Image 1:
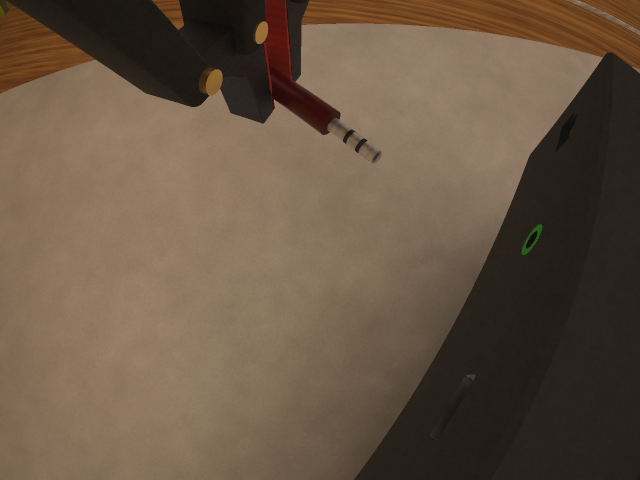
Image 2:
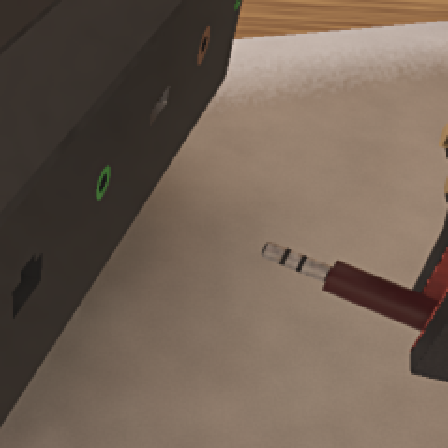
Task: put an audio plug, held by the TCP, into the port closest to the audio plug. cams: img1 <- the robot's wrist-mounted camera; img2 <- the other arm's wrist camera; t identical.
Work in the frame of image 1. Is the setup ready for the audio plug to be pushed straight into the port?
No. Swing the audio plug's tail end 7.9° toward the bottom of the picture and 5.1° toward the viewer, pivoting on its tip. Shift the audio plug 2.7 mm toward the top of the picture and 3.5 mm toward the viewer. Then slide it straight in.

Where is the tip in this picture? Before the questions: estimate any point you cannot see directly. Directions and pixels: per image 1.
[378, 158]

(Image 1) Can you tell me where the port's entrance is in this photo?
[531, 239]

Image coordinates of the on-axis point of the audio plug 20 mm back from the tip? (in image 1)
[311, 109]

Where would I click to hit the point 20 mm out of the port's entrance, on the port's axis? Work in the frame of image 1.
[451, 186]

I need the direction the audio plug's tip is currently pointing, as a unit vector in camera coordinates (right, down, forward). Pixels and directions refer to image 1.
[0.72, 0.65, -0.25]

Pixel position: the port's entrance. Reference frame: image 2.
[103, 182]

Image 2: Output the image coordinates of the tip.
[264, 248]

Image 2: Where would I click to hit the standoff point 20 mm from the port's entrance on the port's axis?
[192, 209]

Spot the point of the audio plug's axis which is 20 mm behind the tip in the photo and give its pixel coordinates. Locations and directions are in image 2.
[359, 287]

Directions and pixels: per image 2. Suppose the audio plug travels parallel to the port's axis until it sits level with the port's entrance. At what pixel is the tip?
[101, 199]

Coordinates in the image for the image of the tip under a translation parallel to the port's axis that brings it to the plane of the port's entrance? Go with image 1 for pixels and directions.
[521, 248]

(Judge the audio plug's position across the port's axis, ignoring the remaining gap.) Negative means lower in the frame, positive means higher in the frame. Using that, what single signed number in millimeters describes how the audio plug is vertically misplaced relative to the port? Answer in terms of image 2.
-3.4 mm

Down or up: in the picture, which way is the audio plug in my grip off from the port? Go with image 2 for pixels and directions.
down

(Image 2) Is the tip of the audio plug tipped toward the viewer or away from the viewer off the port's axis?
Away

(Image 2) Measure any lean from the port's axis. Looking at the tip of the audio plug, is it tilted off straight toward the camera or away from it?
Away
